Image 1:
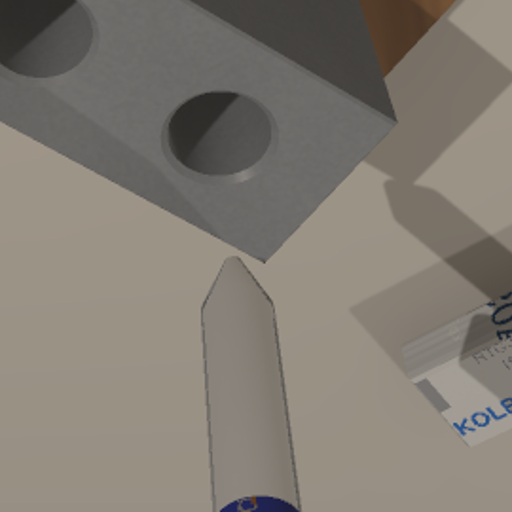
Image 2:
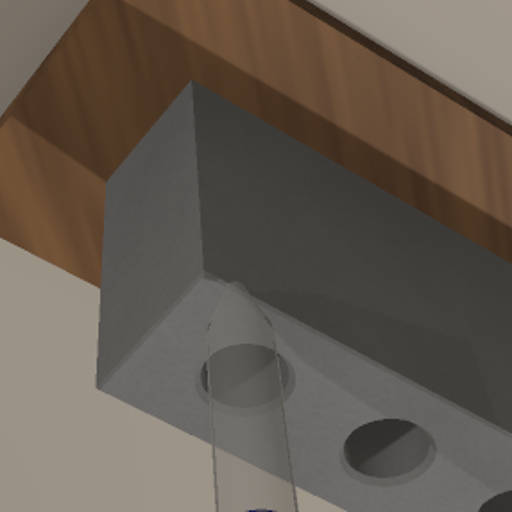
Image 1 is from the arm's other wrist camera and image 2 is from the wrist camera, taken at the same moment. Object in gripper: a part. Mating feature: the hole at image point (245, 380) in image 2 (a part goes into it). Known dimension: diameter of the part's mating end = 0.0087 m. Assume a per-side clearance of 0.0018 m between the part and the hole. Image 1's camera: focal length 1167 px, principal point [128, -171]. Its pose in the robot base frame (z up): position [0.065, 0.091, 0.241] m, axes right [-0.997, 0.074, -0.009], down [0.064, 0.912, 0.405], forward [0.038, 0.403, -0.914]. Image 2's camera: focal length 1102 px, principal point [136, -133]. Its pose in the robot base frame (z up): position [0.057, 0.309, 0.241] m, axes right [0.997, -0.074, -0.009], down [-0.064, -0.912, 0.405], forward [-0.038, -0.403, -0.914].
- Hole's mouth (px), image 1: [219, 138]
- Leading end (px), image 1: [232, 262]
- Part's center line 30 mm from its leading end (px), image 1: [254, 485]
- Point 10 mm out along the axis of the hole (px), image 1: [225, 197]
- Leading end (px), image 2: [235, 287]
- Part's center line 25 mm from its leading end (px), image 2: [251, 457]
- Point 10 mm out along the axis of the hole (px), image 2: [251, 444]
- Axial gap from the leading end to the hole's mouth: 1.1 mm
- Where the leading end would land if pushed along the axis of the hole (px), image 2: [234, 281]
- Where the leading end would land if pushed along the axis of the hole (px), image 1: [232, 256]
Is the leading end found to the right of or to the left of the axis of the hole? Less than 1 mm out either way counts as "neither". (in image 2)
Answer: neither
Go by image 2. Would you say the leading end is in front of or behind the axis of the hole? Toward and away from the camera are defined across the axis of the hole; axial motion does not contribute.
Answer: In front
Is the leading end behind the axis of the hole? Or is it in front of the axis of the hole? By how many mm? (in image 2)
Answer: In front, 18.2 mm
